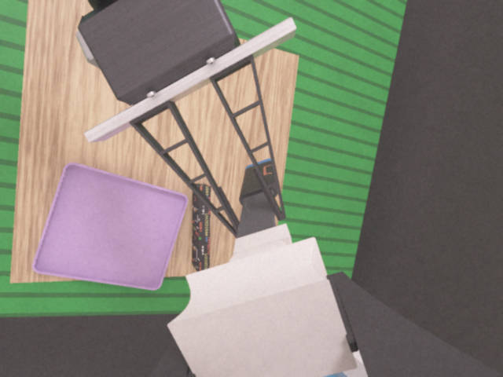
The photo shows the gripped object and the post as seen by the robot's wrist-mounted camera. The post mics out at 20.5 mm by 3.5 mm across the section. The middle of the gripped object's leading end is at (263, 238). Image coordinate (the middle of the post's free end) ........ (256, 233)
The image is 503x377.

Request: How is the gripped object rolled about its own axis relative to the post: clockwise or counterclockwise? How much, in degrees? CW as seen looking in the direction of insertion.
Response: 0°
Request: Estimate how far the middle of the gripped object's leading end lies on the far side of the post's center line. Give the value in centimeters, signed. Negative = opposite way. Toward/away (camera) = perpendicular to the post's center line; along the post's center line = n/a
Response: -0.33
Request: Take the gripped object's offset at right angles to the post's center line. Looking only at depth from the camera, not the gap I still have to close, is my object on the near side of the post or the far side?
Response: It's on the near side.
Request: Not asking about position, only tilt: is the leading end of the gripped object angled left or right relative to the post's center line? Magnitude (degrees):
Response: left, 1°
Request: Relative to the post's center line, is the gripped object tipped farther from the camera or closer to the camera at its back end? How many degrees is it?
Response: farther, 1°
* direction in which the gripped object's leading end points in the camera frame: [0.03, -0.32, 0.95]
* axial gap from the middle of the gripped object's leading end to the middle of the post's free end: 1.15 cm
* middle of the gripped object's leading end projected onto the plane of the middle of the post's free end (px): (263, 227)
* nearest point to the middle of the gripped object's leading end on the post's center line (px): (255, 244)
